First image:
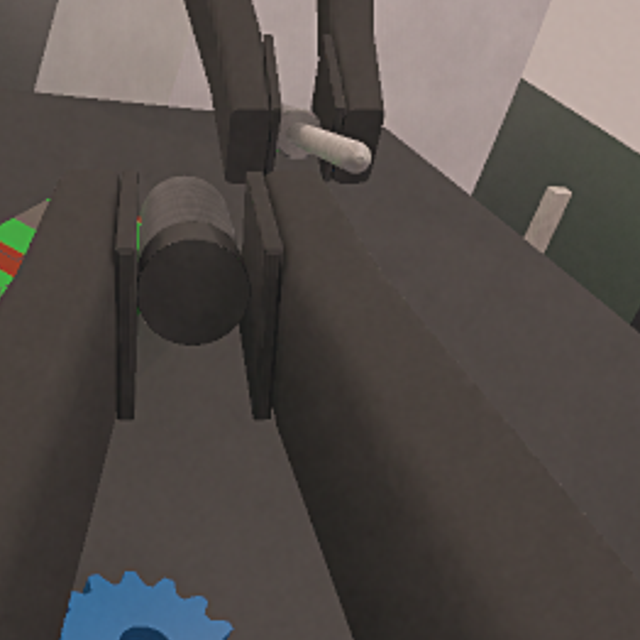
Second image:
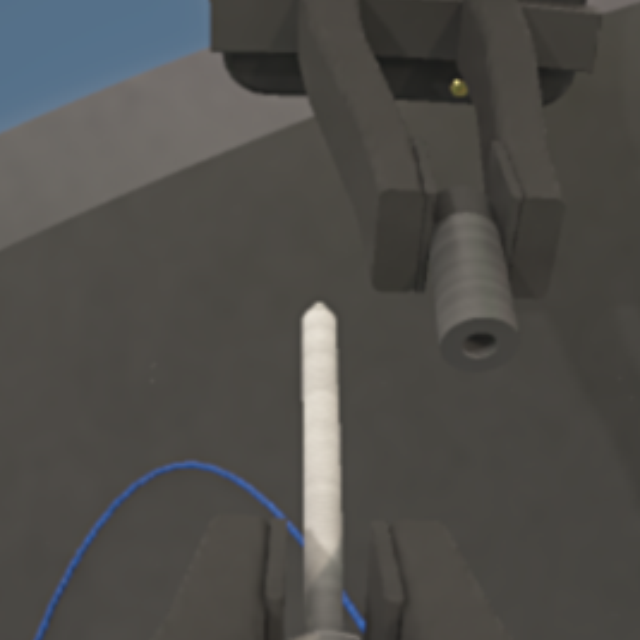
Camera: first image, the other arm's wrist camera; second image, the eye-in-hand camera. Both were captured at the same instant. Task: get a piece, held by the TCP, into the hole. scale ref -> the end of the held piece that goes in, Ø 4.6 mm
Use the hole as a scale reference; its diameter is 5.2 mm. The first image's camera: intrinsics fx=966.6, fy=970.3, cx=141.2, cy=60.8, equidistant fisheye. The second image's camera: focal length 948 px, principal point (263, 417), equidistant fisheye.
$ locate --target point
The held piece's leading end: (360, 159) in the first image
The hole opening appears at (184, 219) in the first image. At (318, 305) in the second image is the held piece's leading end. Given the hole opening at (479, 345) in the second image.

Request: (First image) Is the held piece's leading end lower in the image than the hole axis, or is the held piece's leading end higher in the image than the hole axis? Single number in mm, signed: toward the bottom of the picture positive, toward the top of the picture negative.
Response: -8.2
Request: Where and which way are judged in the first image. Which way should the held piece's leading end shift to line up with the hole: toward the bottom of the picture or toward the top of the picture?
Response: Down
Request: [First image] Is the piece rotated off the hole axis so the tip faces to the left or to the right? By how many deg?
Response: 1° right
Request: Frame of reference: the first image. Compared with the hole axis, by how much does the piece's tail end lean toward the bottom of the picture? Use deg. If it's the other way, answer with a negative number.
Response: 6
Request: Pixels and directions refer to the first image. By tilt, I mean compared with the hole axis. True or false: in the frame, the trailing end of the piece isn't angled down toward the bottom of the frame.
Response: False
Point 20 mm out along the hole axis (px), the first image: (180, 187)
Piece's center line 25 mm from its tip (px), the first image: (325, 145)
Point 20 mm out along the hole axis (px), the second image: (494, 449)
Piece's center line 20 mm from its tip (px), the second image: (321, 421)
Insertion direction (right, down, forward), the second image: [0.04, -0.78, 0.62]
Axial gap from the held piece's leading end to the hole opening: 1.1 mm
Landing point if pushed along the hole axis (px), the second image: (318, 300)
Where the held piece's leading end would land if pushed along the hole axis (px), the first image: (361, 160)
